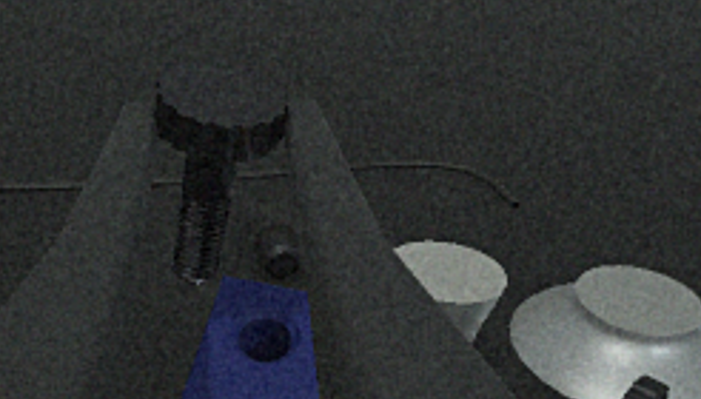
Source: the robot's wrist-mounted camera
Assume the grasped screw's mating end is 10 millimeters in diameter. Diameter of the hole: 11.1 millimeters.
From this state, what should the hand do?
Tilt the grasped screw's back end 7.7 deg left and 10.4 deg closer to the camera, pivoting on its leading end. Move the grasped screw 14.6 mm right and 8.7 mm closer to the camera. Then slide it straight in.

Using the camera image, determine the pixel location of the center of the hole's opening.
[265, 335]

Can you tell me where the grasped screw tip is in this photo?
[194, 268]

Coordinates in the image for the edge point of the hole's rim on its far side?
[264, 313]

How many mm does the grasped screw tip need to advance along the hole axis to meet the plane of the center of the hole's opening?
11.3 mm

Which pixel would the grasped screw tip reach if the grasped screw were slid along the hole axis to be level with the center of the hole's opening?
[195, 301]
